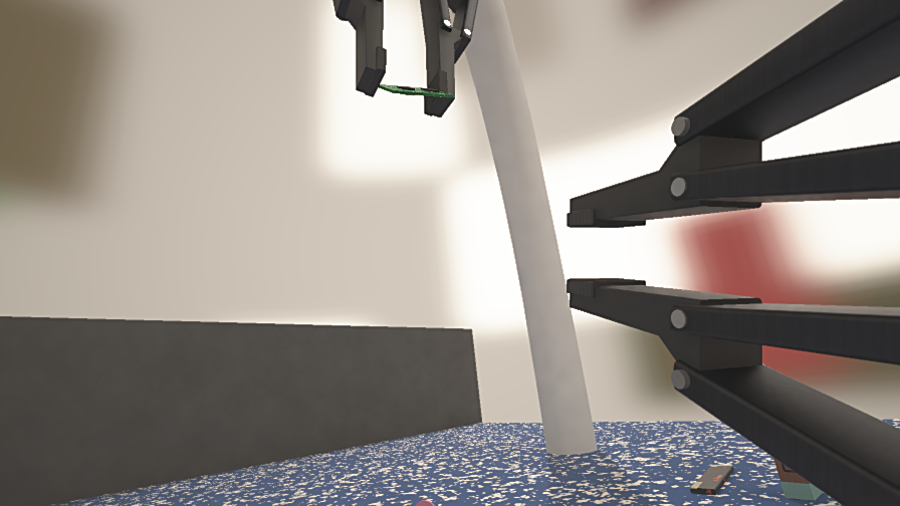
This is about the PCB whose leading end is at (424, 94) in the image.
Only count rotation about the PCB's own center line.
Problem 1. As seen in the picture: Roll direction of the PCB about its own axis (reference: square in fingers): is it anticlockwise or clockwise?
Anticlockwise
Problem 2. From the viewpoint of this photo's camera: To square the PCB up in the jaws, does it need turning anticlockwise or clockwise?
Clockwise
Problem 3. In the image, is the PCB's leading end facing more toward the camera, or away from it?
Toward
